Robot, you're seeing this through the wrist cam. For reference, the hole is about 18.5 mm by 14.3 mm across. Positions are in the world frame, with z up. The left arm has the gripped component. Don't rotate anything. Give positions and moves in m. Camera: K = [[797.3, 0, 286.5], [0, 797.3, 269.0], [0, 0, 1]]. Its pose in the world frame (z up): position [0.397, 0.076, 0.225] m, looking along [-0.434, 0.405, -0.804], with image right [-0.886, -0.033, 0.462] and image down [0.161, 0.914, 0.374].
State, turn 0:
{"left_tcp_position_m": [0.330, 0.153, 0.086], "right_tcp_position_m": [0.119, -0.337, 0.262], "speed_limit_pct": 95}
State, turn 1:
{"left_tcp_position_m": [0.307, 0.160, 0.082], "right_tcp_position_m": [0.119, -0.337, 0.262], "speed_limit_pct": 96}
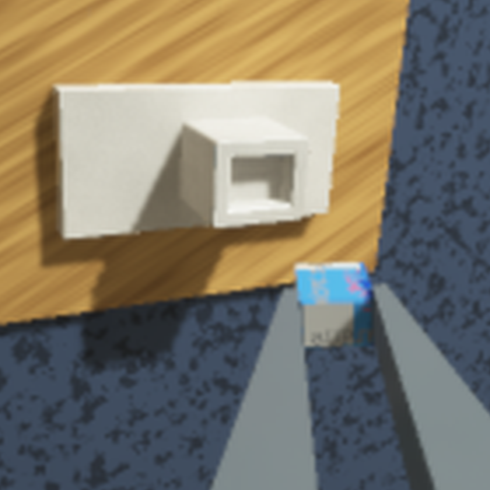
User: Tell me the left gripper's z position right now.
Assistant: 0.082 m
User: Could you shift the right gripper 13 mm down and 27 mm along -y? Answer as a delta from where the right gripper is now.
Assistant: [0.000, -0.027, -0.013]
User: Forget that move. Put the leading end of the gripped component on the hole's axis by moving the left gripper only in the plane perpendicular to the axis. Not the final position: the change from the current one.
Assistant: [0.004, -0.018, 0.000]
